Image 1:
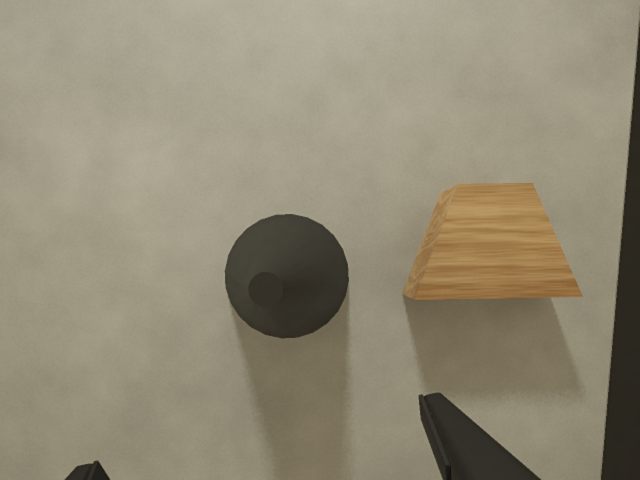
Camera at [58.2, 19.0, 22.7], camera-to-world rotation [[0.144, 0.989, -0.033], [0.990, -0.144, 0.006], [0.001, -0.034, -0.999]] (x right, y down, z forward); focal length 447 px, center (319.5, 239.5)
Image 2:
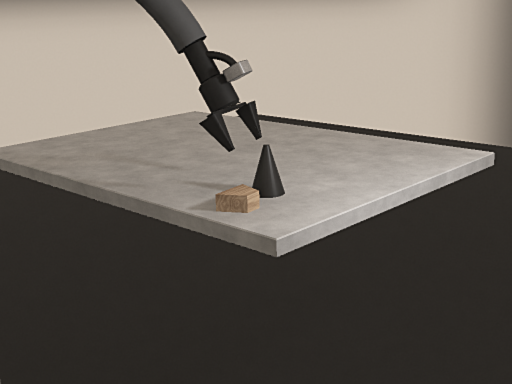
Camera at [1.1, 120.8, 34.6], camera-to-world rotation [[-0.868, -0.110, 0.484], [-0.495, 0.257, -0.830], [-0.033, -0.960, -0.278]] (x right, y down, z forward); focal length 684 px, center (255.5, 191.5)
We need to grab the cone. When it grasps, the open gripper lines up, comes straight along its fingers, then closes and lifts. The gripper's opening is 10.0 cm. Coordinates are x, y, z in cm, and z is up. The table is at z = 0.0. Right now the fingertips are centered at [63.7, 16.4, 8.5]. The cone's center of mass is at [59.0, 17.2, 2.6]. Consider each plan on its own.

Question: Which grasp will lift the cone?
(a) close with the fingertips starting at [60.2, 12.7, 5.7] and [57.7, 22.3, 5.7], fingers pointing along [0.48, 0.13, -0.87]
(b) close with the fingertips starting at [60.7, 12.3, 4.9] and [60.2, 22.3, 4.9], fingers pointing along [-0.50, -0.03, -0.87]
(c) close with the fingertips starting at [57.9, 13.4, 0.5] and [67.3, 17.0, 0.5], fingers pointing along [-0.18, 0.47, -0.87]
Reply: (a)

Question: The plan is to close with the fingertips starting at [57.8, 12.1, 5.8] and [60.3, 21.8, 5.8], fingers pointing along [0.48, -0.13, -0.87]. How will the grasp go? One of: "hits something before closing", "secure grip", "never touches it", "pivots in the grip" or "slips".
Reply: secure grip

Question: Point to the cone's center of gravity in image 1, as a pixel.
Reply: [282, 278]
